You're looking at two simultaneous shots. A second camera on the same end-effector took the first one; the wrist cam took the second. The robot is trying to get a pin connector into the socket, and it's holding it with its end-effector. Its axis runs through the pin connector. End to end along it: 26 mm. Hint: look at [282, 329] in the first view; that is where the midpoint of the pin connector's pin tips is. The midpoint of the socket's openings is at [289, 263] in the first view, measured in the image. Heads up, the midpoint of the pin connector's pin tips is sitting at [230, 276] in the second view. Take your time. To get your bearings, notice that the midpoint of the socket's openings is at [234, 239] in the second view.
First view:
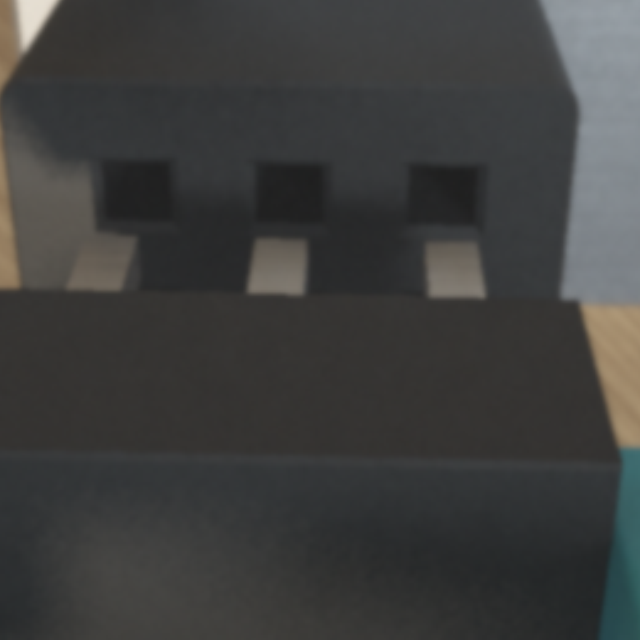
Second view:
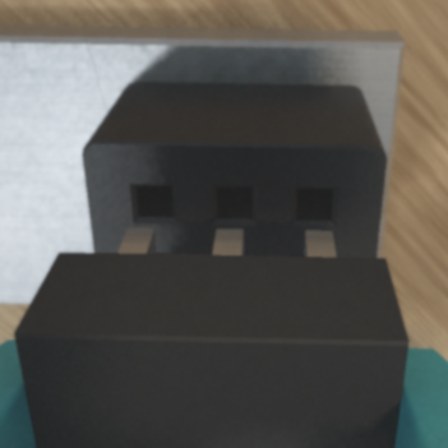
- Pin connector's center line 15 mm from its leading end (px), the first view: [266, 480]
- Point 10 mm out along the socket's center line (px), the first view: [281, 342]
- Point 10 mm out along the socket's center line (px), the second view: [230, 280]
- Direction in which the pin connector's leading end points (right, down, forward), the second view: [0.02, -0.41, 0.91]
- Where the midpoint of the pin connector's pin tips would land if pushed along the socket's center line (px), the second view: [234, 241]
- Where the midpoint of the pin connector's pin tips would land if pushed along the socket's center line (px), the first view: [289, 260]
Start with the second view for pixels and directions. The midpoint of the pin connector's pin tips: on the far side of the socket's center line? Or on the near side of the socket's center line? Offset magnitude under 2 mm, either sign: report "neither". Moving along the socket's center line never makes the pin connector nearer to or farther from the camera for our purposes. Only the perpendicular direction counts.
neither
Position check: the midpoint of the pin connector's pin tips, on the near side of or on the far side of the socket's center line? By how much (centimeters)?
0.03 cm to the far side
